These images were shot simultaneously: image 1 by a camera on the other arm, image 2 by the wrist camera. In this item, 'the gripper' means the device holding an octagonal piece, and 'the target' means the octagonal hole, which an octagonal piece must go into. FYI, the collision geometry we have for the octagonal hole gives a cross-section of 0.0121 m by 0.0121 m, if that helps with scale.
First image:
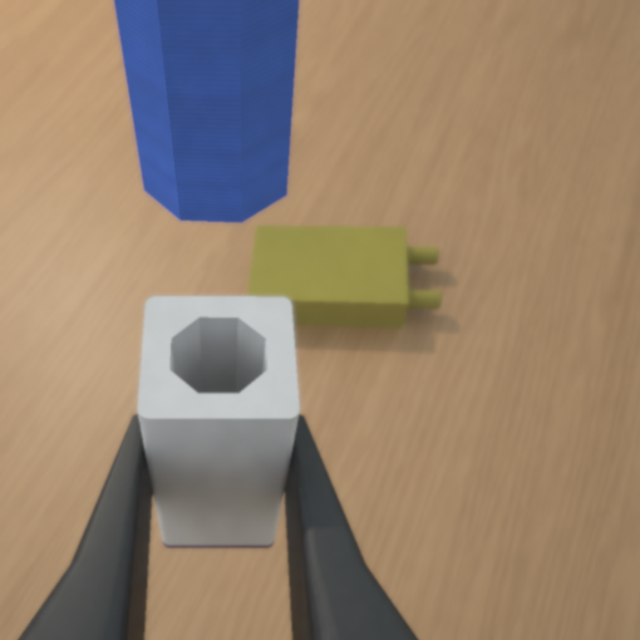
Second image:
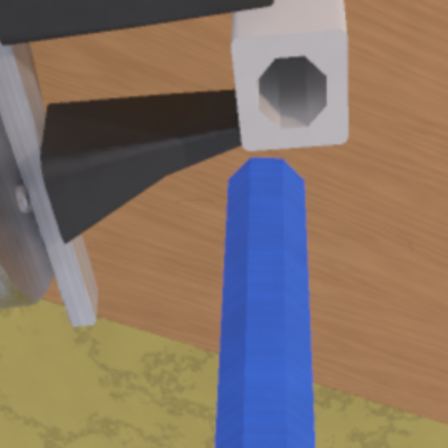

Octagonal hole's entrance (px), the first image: (218, 353)
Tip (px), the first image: (217, 173)
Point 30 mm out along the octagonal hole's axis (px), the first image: (218, 133)
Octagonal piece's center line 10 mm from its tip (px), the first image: (212, 49)
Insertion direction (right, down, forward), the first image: [-0.01, 0.50, 0.86]
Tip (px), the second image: (266, 194)
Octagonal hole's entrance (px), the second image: (292, 93)
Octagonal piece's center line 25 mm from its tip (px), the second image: (265, 294)
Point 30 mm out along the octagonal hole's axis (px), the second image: (295, 195)
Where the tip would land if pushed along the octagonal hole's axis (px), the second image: (266, 95)
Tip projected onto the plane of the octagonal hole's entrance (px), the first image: (217, 383)
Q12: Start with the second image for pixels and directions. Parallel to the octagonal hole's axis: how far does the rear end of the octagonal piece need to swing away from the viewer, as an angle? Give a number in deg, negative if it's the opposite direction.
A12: +2
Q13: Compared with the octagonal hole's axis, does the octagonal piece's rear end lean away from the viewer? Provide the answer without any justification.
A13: No
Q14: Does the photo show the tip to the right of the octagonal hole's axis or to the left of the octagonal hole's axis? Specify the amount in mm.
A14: 5 mm left
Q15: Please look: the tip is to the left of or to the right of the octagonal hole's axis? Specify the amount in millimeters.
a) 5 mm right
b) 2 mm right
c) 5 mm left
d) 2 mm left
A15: c
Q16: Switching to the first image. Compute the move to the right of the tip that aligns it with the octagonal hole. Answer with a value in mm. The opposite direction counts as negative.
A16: 0
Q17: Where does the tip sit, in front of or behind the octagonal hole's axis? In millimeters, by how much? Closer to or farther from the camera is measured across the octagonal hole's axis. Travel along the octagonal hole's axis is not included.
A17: 5 mm in front
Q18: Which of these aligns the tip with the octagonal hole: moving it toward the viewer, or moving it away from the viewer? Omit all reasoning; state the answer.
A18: Away
